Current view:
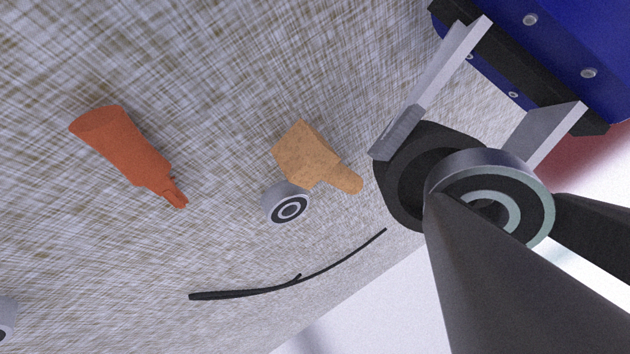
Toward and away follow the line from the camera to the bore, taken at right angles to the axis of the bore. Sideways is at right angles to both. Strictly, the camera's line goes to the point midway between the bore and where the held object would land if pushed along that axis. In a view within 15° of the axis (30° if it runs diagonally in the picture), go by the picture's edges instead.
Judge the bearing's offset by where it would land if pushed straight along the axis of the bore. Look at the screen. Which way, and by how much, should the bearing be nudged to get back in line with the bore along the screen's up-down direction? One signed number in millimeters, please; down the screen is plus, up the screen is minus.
+7.8 mm
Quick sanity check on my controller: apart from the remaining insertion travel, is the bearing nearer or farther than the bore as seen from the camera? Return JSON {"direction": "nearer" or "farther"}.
{"direction": "farther"}
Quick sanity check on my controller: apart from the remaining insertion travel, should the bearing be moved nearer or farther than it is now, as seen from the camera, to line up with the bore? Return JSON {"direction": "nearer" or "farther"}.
{"direction": "nearer"}
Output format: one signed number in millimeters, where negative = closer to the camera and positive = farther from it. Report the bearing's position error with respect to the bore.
2.4
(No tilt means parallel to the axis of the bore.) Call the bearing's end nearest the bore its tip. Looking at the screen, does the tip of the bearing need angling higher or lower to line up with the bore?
Lower
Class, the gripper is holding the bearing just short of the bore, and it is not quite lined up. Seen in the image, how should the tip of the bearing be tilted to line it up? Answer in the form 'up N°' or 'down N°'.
down 16°
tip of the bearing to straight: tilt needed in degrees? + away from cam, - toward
-9°
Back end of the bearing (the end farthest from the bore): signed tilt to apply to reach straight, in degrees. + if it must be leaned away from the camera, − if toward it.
9°
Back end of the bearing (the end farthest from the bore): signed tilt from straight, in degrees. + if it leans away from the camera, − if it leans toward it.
-9°
